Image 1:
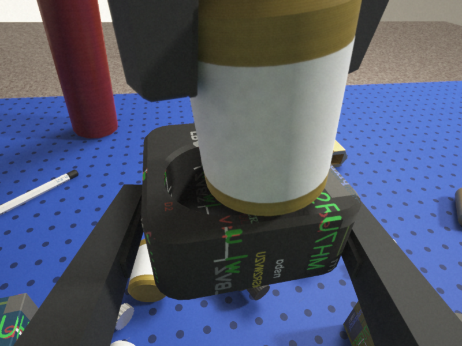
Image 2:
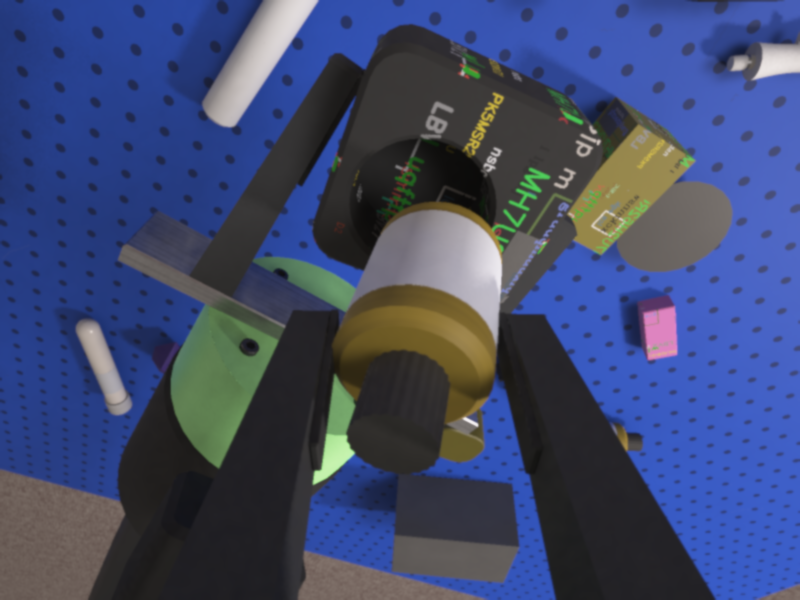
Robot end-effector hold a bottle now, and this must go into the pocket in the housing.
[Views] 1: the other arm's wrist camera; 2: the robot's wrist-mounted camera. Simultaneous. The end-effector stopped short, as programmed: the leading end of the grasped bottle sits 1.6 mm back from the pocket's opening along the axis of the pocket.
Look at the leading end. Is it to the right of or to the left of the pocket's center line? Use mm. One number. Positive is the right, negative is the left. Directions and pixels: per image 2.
4.3
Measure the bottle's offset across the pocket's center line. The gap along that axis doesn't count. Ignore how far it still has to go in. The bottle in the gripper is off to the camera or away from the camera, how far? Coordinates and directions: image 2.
Away from the camera, 9.1 mm.
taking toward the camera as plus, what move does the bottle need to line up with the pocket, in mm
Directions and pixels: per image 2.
+9.1 mm
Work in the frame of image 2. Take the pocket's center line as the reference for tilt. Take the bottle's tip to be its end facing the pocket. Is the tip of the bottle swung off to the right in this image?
Yes.
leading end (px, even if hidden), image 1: (264, 177)
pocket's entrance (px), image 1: (224, 169)
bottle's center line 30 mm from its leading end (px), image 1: (264, 29)
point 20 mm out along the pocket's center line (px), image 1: (226, 86)
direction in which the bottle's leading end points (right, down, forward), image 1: [0.09, 0.75, 0.66]
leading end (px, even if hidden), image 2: (439, 253)
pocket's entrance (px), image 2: (419, 210)
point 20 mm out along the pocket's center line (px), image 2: (416, 265)
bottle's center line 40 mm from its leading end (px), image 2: (403, 397)
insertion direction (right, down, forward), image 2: [0.07, -0.61, 0.79]
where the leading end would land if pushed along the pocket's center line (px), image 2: (439, 249)
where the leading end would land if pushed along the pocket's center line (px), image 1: (263, 183)
